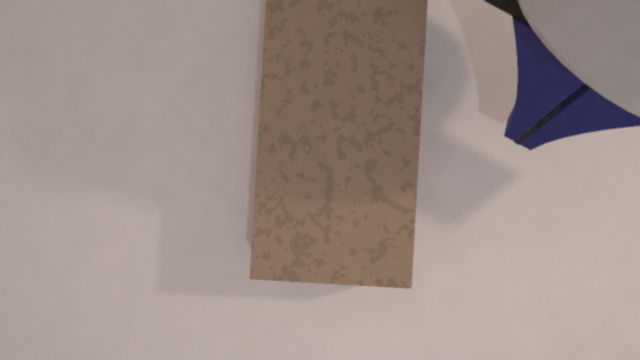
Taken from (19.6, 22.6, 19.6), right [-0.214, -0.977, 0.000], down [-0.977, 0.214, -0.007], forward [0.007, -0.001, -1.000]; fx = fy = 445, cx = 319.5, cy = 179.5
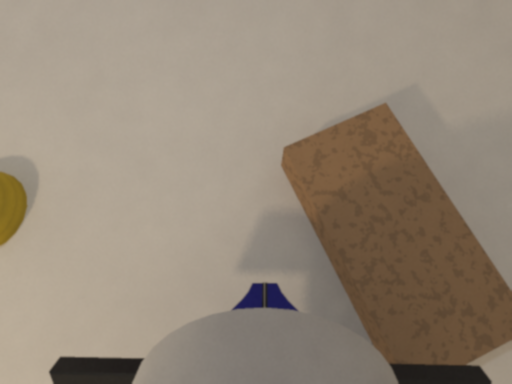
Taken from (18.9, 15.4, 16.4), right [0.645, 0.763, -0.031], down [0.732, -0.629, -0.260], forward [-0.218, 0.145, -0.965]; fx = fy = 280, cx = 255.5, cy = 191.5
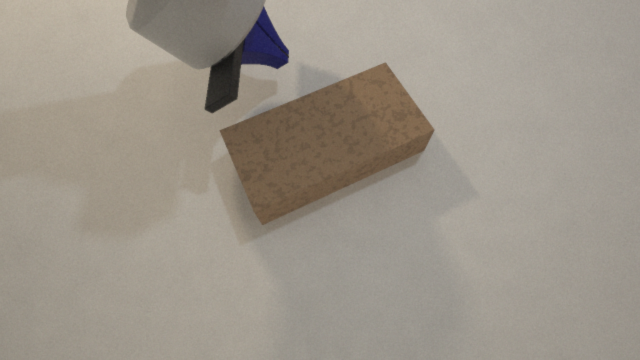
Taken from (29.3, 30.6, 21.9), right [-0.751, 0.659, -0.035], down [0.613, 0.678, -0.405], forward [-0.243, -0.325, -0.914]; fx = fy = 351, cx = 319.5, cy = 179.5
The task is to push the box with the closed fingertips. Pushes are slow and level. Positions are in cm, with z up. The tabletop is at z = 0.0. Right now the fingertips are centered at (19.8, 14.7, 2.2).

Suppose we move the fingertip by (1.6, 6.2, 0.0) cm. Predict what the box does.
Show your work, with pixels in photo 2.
The push goes from (264, 291) to (380, 232).
In photo 2, it goes mostly right.
The center of mass is at (385, 232). Projected to the push's height, it's at (392, 230).
The push's line passes through the center of mass.
Pushing right, through the center of mass, slides it with almost no turn.
Answer: It slides along with almost no turn.

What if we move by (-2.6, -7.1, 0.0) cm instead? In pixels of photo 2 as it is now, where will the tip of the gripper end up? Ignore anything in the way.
(111, 350)

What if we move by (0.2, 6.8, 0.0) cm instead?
(367, 204)

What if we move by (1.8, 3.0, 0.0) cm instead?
(337, 279)

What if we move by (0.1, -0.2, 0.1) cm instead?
(263, 297)
